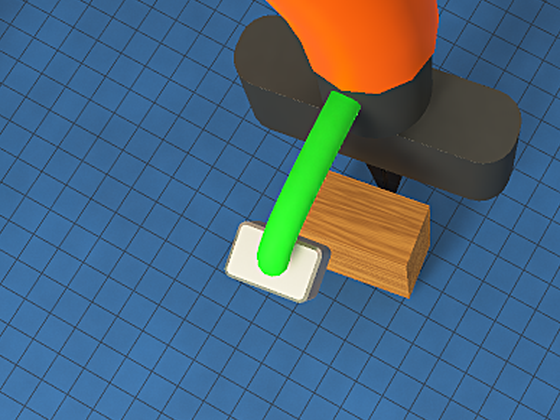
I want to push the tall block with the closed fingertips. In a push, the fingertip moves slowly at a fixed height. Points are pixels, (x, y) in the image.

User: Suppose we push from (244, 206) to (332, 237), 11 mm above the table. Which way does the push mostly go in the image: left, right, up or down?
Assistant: right

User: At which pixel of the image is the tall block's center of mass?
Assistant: (362, 234)

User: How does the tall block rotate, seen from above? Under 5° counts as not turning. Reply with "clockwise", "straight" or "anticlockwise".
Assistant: straight
